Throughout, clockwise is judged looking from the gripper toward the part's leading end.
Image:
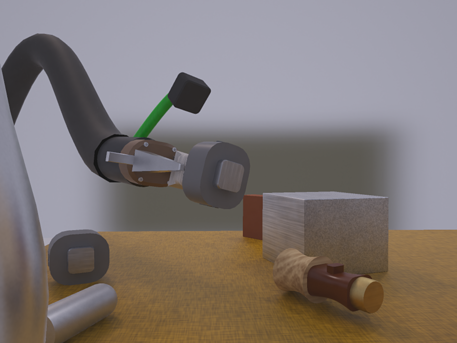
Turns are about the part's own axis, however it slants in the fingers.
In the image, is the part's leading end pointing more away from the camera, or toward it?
Toward
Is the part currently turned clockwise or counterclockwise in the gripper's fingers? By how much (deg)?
Counterclockwise, 6°
